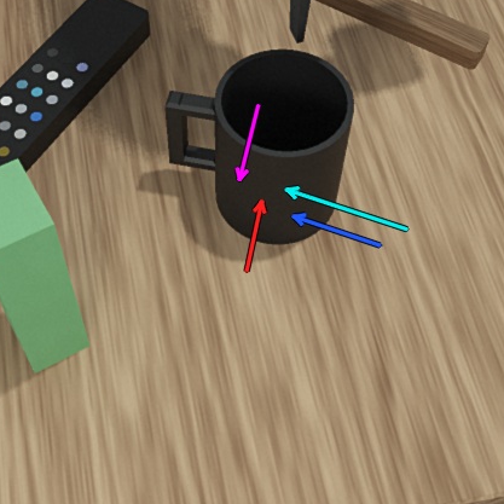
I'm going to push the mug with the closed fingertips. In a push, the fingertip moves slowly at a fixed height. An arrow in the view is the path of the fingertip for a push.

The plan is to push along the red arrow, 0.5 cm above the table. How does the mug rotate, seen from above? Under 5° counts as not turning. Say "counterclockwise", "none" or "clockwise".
none
